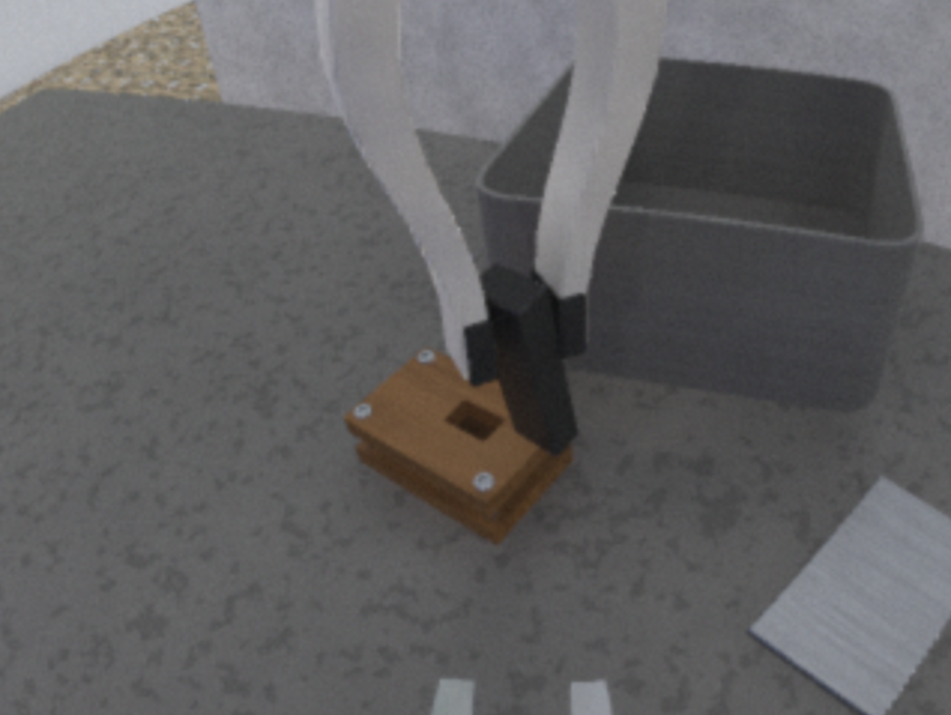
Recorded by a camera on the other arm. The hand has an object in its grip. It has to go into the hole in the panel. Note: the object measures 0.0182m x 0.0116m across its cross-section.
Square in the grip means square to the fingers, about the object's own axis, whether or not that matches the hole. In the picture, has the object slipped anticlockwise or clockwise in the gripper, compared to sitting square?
anticlockwise
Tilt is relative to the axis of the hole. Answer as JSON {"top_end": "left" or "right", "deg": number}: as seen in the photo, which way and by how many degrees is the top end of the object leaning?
{"top_end": "left", "deg": 6}
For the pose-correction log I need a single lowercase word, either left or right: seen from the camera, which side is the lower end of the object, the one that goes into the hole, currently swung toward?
right
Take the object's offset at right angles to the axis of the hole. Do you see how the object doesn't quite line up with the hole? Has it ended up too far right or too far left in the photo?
It's ended up too far right.
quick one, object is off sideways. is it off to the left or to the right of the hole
to the right
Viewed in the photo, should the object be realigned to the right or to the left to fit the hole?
Left
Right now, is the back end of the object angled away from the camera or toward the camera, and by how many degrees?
Toward the camera, 7 degrees
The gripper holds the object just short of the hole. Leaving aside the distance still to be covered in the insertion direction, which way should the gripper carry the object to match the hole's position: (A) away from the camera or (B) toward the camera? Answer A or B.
A
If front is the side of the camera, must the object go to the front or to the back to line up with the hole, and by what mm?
To the back, 20.8 mm.
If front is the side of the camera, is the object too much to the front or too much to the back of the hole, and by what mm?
Too much to the front, 20.8 mm.
